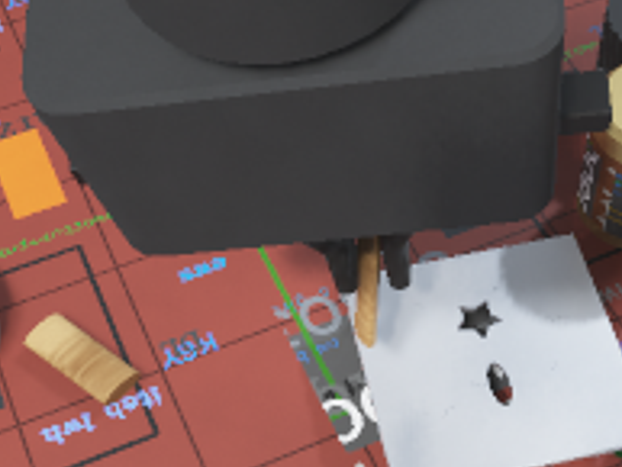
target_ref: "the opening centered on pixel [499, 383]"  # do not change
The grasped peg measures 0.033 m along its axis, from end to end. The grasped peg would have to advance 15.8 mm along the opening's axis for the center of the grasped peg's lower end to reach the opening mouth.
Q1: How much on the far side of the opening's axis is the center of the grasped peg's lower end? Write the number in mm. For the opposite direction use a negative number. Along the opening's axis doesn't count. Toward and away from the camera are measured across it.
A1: +4.5

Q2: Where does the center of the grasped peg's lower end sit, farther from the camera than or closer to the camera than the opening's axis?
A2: Farther

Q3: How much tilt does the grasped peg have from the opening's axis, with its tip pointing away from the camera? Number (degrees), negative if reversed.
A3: -21

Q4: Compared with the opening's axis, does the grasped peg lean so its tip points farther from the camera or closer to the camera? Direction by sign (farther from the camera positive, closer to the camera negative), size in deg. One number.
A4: -21

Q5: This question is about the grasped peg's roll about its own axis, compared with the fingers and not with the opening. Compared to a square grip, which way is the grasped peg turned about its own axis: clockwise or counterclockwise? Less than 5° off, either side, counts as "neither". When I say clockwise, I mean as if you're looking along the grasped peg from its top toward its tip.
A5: Counterclockwise

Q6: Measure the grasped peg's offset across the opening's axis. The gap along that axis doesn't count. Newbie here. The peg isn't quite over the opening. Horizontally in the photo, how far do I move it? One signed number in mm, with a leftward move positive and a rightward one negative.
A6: -33.7 mm

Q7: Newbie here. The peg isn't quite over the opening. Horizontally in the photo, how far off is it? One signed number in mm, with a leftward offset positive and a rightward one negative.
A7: +33.7 mm

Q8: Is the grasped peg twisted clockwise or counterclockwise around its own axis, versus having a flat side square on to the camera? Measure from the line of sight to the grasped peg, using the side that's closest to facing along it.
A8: Counterclockwise

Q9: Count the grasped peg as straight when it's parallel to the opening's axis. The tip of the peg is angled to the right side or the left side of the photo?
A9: It is angled to the left side.

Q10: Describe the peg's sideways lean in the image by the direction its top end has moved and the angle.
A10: Right, 4°

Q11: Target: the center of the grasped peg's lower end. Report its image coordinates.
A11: [365, 332]

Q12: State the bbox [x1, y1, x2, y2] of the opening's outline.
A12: [487, 362, 512, 405]

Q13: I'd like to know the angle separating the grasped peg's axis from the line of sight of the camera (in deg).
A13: 57°

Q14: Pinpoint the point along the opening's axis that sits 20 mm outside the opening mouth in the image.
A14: [504, 337]

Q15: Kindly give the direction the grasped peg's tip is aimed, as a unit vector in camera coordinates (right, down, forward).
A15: [-0.06, 0.75, 0.65]

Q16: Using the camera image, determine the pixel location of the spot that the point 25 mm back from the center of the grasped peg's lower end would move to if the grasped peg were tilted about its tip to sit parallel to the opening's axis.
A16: [359, 265]

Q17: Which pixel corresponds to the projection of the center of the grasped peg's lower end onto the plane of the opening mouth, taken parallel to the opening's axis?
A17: [369, 369]
